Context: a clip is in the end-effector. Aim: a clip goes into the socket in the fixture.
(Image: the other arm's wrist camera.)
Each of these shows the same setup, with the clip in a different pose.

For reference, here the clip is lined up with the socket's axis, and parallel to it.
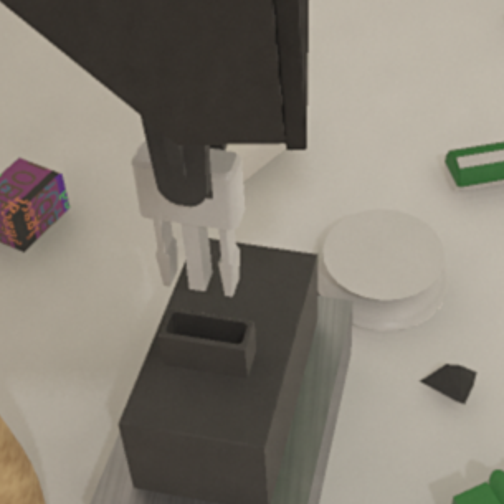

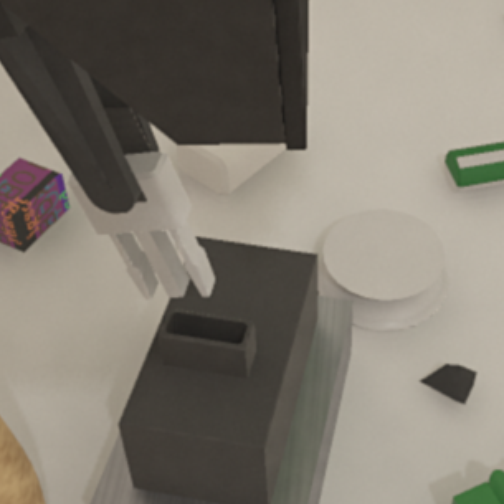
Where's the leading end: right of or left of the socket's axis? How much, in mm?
Left, 5.5 mm
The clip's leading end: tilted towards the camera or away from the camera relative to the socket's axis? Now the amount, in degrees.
Towards, 6 degrees
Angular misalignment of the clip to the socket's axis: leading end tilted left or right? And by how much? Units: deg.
Right, 14 degrees

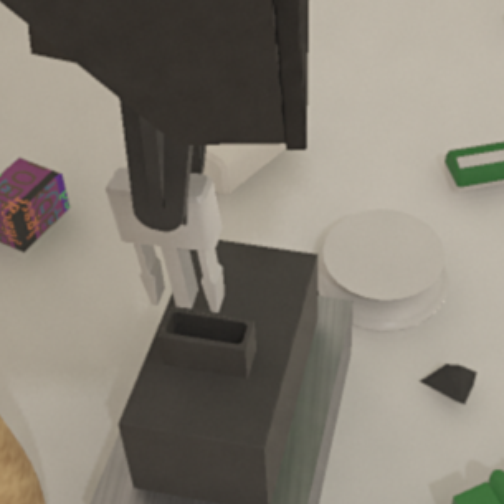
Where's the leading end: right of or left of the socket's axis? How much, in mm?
Left, 3.9 mm
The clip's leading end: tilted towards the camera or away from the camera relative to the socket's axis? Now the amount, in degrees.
Away, 1 degree
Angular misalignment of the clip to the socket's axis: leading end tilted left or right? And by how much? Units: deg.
Right, 4 degrees

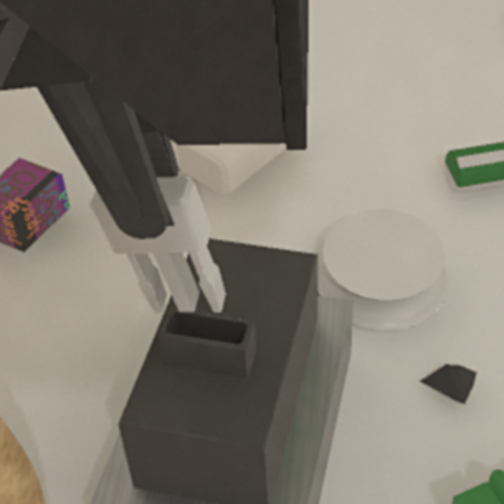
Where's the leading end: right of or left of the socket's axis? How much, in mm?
Left, 3.5 mm
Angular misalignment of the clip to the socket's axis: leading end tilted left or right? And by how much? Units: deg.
Right, 11 degrees

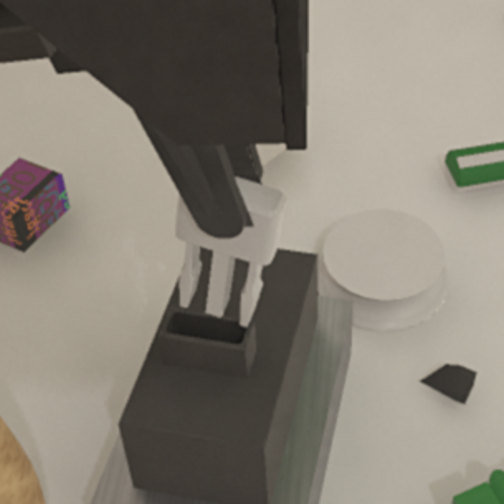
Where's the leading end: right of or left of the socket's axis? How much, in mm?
Right, 3.3 mm
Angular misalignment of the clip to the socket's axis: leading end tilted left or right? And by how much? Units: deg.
Left, 9 degrees

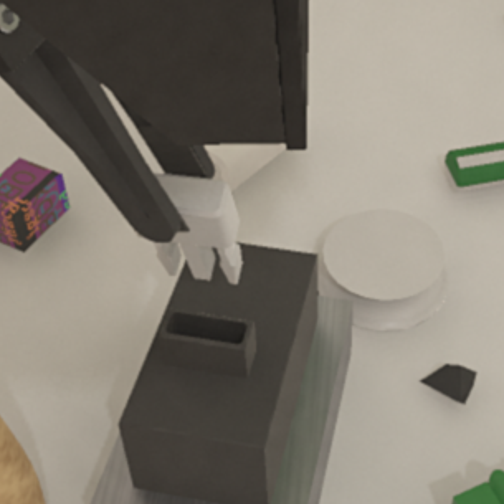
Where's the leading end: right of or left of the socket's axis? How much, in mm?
Right, 1.4 mm
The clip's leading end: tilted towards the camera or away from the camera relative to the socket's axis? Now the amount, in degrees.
Away, 17 degrees
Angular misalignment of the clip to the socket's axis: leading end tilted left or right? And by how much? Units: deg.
Right, 7 degrees

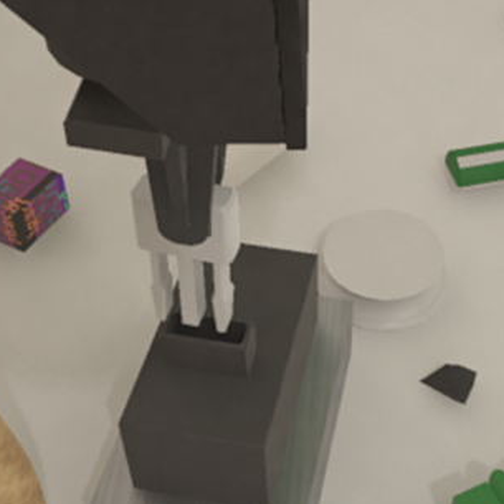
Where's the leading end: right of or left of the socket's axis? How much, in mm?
Left, 2.7 mm
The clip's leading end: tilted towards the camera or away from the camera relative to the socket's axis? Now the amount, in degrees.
Towards, 3 degrees
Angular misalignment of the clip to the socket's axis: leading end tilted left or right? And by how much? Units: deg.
Left, 2 degrees
